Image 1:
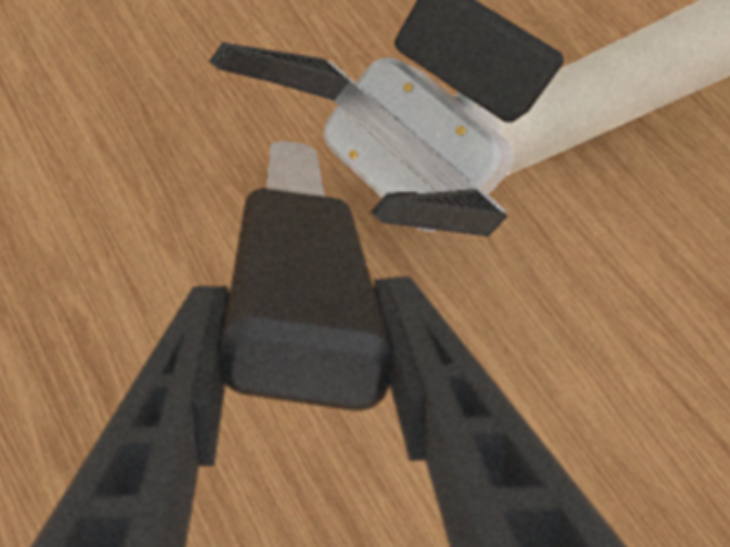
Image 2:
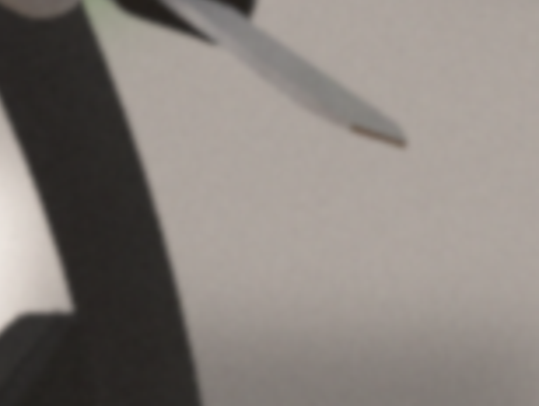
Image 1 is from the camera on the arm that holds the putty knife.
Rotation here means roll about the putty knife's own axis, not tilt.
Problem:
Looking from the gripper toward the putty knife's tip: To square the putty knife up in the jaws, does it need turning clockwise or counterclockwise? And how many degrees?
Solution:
12° counterclockwise
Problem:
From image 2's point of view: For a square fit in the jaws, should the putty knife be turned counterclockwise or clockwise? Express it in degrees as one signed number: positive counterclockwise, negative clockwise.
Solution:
-12
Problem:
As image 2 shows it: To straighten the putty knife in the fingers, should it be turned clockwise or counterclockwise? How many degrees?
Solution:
12° clockwise
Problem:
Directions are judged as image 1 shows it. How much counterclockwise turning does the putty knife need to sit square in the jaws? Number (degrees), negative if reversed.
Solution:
12
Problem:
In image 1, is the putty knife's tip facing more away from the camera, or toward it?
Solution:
Away
